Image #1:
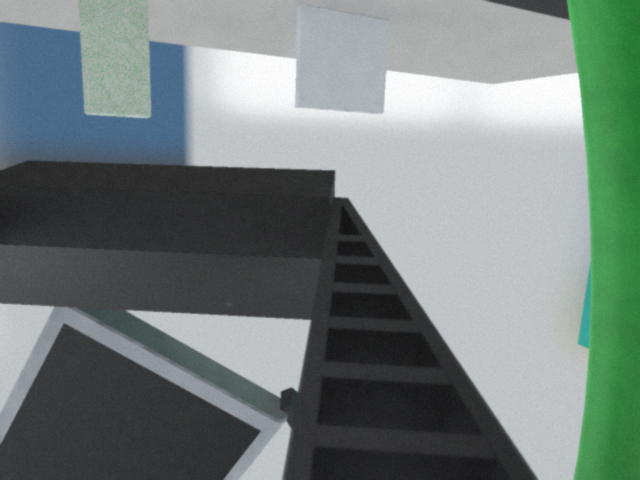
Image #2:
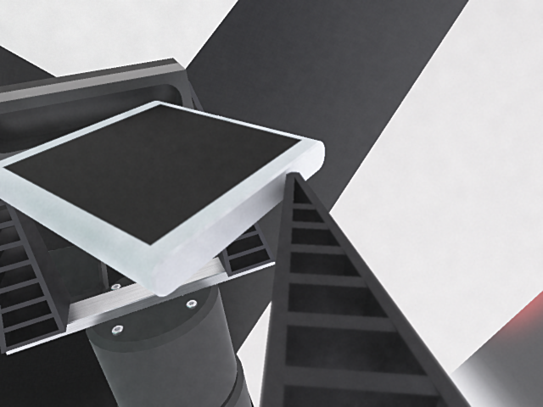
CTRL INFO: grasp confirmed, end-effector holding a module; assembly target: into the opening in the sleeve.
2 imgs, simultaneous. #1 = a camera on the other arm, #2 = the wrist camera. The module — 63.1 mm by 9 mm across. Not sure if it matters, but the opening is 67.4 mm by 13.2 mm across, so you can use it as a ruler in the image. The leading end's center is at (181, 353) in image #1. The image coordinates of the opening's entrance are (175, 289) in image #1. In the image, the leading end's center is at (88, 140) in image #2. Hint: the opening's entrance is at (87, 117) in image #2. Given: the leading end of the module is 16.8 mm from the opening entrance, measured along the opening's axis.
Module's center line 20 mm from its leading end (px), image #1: (146, 407)
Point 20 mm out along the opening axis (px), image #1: (184, 357)
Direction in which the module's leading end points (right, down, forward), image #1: [0.55, -0.78, -0.30]
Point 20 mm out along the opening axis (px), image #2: (87, 135)
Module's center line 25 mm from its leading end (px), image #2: (138, 159)
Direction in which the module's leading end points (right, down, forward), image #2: [-0.82, -0.29, 0.50]
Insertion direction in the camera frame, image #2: [-0.38, -0.45, 0.81]
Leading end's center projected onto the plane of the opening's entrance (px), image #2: (88, 125)
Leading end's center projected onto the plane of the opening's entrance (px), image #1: (174, 295)
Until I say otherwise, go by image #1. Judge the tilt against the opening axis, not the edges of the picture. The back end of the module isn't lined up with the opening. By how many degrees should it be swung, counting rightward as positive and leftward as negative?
+31°
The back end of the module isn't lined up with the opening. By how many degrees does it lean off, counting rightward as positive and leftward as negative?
-31°
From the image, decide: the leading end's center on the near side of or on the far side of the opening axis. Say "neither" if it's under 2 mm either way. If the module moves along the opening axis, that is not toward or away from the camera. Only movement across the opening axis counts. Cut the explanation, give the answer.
Near side
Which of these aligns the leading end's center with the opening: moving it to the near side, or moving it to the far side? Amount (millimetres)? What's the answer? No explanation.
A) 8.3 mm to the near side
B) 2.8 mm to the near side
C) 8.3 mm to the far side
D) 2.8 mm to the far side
D
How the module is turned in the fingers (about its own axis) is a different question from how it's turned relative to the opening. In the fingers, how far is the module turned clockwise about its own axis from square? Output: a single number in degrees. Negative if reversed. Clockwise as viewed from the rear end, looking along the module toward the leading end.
-6
